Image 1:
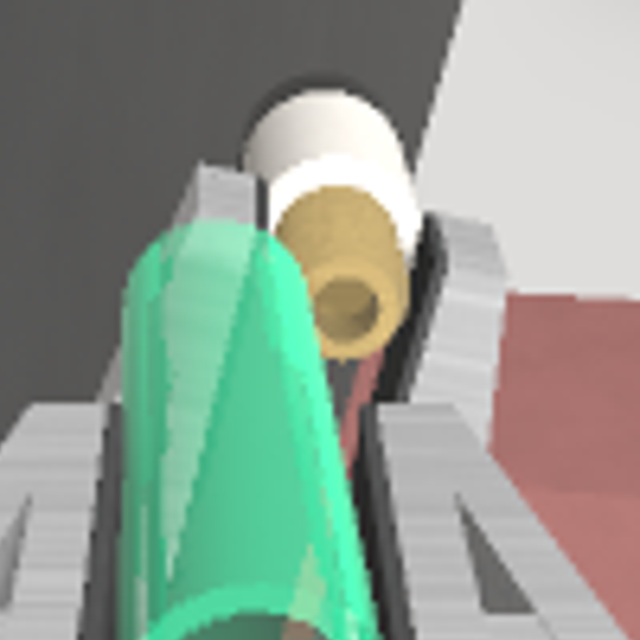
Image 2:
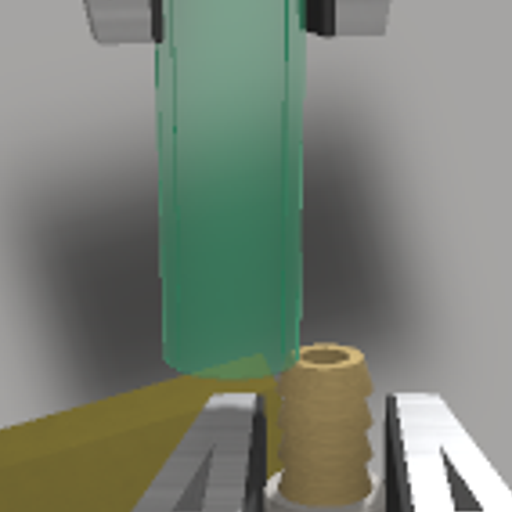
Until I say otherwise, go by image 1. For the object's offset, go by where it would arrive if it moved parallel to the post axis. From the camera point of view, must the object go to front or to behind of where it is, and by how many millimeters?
To behind, 1.2 mm

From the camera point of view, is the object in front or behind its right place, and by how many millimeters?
In front, 1.2 mm

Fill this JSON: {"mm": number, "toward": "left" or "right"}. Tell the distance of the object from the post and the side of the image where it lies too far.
{"mm": 9.0, "toward": "left"}

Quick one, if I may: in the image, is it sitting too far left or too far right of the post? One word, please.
left

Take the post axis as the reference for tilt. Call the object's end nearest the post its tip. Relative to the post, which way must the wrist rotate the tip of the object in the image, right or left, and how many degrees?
Right, 2 degrees
